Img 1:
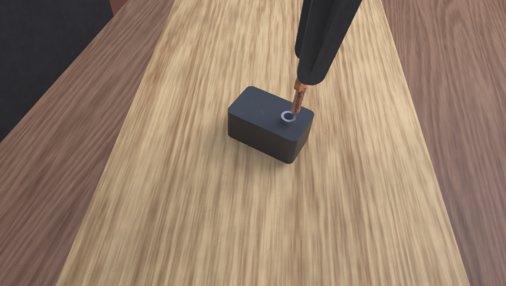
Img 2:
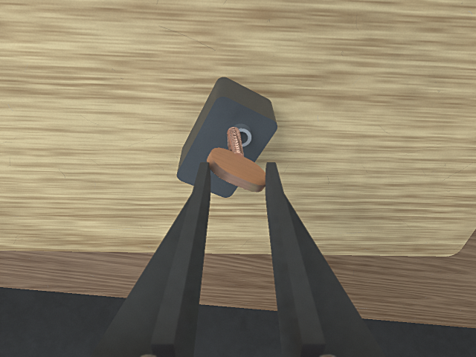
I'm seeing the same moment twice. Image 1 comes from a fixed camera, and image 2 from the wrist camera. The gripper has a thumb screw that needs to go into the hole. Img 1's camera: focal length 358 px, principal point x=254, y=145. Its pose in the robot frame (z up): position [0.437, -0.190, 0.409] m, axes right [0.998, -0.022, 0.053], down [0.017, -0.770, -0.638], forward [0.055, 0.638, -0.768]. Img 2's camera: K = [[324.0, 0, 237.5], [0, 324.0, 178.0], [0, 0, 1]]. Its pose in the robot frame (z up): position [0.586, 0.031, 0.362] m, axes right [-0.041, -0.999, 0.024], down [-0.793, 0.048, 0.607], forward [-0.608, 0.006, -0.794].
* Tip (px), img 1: x=295, y=110
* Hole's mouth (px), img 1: x=288, y=116
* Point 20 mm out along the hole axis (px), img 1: x=291, y=99
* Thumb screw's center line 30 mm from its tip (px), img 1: x=302, y=85
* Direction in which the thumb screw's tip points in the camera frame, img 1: [-0.12, 0.60, 0.79]
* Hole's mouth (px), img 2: x=240, y=137
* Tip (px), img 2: x=233, y=132
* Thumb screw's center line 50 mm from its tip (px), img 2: x=239, y=178
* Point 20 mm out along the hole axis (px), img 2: x=242, y=155
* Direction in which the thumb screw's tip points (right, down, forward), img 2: [-0.07, -0.55, 0.83]
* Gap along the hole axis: 3.1 mm
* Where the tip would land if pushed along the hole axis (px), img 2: x=233, y=130
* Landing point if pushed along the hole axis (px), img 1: x=294, y=112
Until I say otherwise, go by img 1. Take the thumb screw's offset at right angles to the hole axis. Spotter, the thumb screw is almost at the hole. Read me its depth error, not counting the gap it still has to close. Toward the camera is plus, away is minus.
-5.5 mm
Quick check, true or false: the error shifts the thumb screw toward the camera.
False
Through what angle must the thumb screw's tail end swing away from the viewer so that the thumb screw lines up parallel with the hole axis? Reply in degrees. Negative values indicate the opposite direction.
2
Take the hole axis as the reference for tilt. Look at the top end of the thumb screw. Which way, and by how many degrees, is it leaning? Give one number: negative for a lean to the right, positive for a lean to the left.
-4°
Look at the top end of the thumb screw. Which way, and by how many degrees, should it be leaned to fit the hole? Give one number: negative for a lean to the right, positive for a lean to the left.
+4°
